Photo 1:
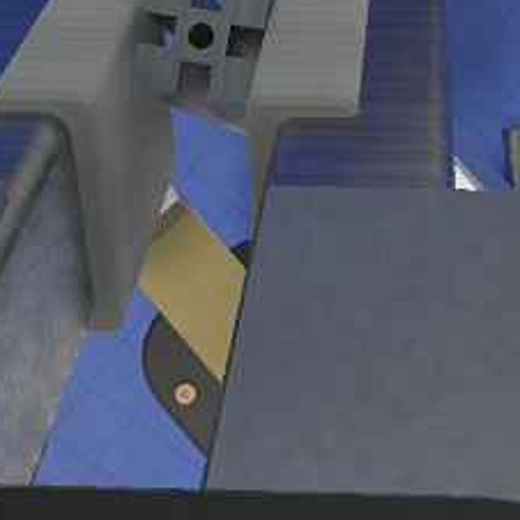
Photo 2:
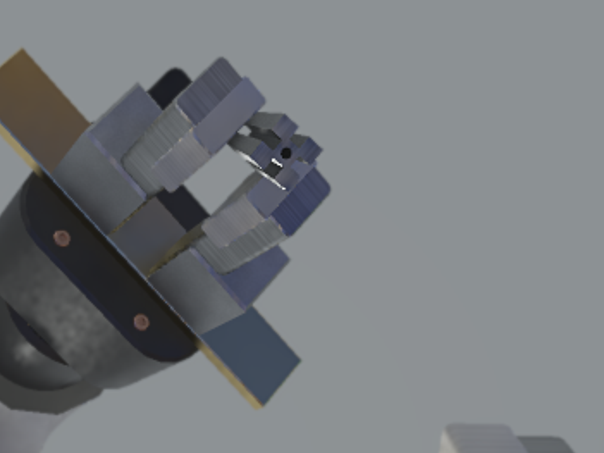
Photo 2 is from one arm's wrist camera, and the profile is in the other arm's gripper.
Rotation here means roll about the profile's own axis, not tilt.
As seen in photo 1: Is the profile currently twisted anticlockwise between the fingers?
No
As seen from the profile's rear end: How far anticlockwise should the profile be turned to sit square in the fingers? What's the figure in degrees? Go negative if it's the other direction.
7
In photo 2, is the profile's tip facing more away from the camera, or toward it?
Toward
